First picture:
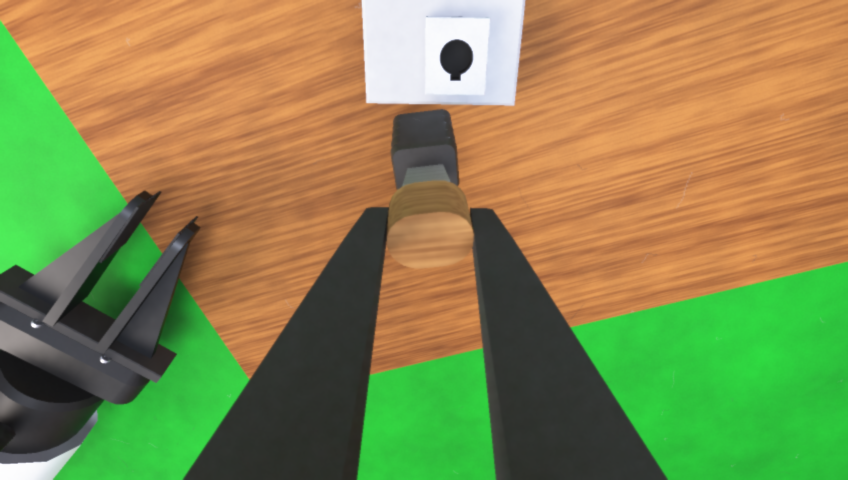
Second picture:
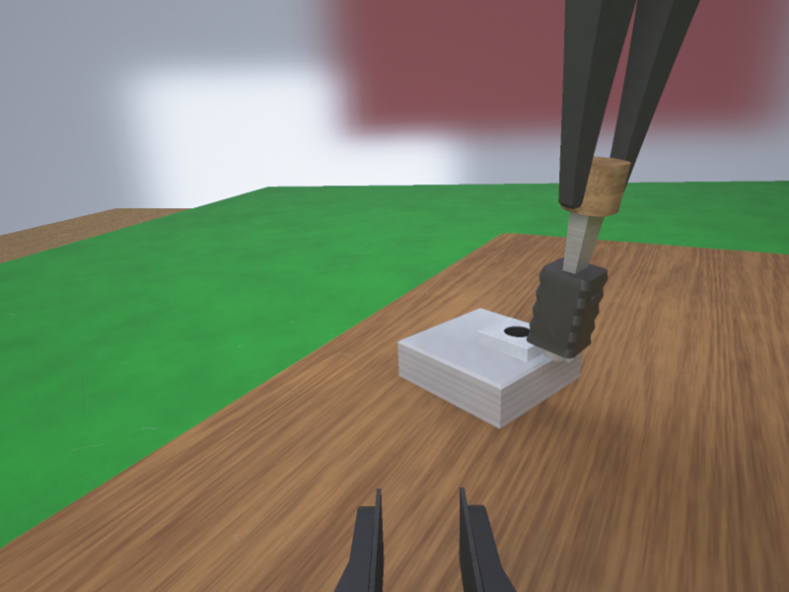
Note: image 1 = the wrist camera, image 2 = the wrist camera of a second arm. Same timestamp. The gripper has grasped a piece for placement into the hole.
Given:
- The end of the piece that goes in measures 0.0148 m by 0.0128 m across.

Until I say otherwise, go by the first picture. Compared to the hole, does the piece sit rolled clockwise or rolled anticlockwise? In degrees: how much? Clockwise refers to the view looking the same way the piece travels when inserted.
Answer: anticlockwise, 7°

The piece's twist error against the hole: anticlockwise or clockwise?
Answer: The twist error is anticlockwise.

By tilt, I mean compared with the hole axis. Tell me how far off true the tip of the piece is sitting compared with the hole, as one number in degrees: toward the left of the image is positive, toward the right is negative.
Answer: 2°

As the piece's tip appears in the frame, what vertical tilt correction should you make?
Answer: Tip tilted down

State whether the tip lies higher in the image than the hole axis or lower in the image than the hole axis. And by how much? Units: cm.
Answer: lower, 2.94 cm

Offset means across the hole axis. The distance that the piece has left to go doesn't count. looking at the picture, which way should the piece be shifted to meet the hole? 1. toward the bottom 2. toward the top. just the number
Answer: 2

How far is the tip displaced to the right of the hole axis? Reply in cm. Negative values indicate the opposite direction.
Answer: -1.36

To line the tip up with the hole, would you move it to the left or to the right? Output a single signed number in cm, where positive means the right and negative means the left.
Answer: 1.36
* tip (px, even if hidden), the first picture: (423, 130)
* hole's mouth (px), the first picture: (456, 57)
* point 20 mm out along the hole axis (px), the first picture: (459, 63)
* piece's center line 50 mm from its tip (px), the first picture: (426, 184)
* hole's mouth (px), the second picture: (518, 331)
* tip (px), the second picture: (555, 355)
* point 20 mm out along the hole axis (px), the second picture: (519, 293)
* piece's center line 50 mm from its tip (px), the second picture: (580, 246)
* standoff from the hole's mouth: 0.19 cm
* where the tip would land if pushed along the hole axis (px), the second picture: (555, 359)
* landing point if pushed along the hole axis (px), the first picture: (423, 128)

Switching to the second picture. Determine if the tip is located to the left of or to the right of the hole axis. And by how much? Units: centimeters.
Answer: right, 1.75 cm

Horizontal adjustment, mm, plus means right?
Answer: -17.5 mm
